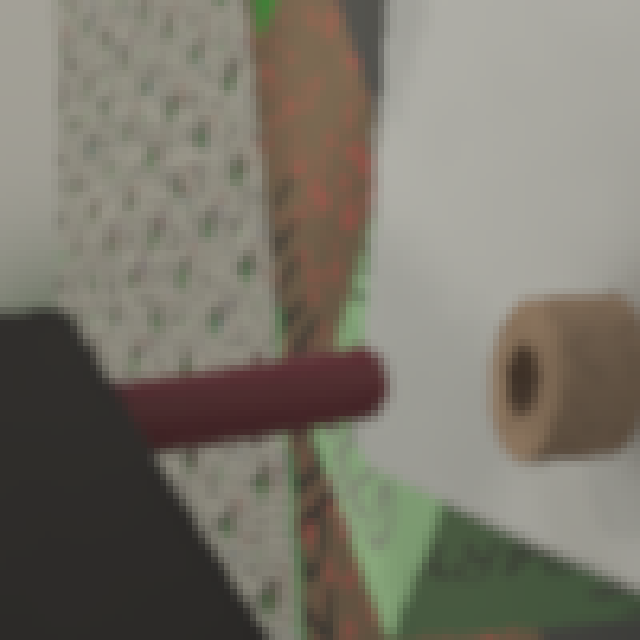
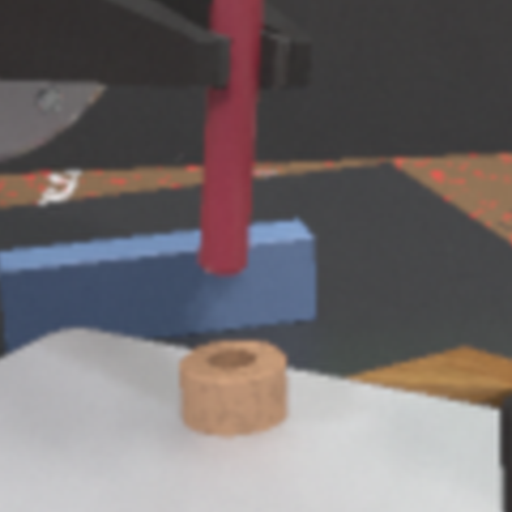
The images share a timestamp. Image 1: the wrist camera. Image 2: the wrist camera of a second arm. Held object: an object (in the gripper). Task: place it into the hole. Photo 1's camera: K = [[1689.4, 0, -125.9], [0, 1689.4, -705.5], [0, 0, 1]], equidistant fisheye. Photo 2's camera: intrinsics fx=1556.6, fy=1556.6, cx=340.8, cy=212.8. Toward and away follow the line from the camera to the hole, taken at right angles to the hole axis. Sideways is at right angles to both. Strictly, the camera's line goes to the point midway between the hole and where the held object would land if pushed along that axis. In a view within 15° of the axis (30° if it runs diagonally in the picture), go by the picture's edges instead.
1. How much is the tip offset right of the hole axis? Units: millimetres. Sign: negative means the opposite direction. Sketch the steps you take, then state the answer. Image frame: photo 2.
Tip at (222, 271), hole at (232, 359)
Gap along the axis ≈ 11.4 mm
Pushed straight in, it lands at (227, 360)
Its miss has a component of 4.7 px left
Scale that way ≈ 8.22 px/mm
Offset = 4.7 / 8.22 = 0.6 mm
Answer: -0.6
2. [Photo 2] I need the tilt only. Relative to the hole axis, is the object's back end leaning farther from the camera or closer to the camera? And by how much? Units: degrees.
Farther, 8 deg
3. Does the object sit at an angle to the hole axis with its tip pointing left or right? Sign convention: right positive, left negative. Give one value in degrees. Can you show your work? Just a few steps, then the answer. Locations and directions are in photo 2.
Tip at (222, 271)
30 mm back along its center line: (236, 20)
If it were straight, that would be at (208, 23)
The difference has a component of 28.7 px right
At about 8.66 px/mm, that's 28.7 / 8.66 = 3.3 mm
Its back end leans asin(3.3 / 30) = 6° that way, so its tip points left
Answer: -6
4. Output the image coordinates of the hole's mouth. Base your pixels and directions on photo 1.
(521, 380)
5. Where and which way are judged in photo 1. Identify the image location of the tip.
(380, 379)
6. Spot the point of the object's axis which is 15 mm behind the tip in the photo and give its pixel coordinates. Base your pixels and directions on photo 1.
(177, 413)
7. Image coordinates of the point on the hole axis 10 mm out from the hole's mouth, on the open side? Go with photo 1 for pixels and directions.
(396, 385)
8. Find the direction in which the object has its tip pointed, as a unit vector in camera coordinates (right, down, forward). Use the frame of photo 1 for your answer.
[1.00, -0.03, 0.07]
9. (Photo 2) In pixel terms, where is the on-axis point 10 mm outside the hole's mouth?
(228, 281)
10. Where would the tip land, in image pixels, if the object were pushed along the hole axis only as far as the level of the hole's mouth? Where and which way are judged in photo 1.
(524, 374)
